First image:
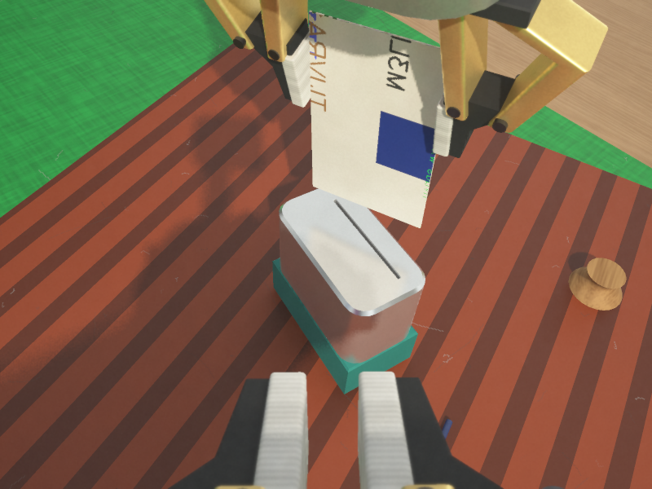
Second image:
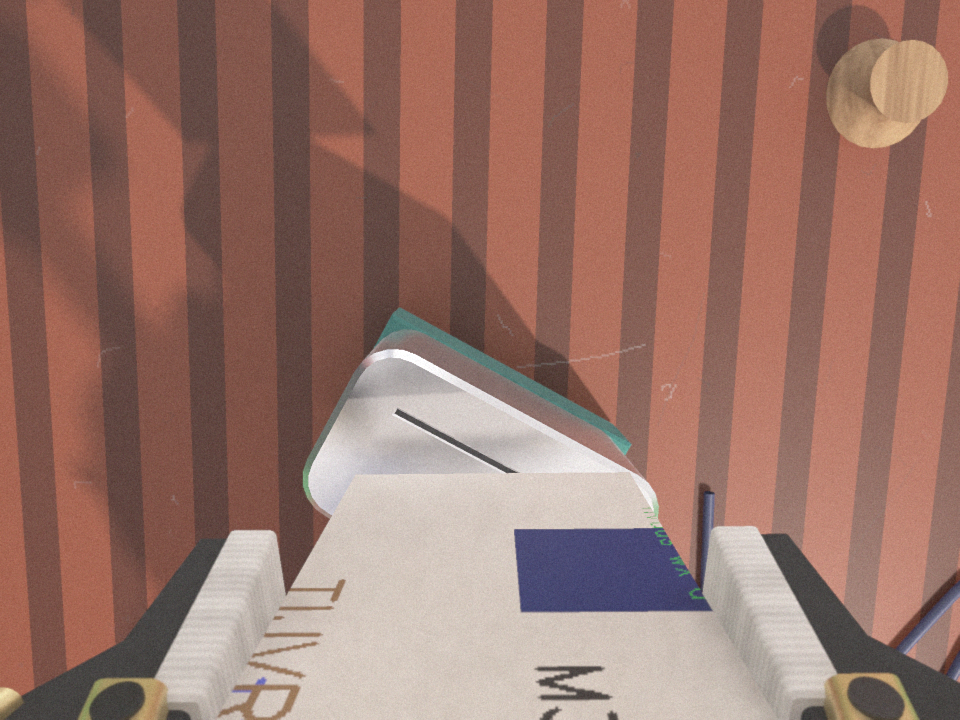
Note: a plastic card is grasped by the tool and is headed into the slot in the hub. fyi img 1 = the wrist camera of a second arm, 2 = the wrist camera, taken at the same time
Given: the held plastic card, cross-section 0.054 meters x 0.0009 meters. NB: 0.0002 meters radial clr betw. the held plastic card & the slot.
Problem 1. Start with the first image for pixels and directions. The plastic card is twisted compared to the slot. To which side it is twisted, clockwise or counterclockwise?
Counterclockwise
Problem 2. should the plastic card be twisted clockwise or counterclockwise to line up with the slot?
clockwise
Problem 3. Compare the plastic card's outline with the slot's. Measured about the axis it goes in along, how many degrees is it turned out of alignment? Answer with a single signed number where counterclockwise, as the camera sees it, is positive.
+30 degrees
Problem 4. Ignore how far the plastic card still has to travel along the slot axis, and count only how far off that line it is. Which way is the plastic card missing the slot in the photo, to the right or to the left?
It's missing it to the left.
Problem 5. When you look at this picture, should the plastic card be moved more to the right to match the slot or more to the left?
right
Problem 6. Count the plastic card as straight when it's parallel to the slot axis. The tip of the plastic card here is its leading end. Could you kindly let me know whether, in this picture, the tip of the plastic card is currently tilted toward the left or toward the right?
The tip is tilted toward the right.
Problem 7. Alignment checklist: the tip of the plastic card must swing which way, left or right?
left
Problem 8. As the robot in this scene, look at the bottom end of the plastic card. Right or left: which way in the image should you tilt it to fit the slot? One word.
left
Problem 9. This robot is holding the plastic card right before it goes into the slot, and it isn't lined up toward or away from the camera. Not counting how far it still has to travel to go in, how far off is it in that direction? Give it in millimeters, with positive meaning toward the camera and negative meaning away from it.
-4.6 mm
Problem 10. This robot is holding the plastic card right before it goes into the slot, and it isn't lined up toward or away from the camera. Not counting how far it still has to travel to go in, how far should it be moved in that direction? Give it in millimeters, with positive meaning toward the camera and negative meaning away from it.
+4.6 mm
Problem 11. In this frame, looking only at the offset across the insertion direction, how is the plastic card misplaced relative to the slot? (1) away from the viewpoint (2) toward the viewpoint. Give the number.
1
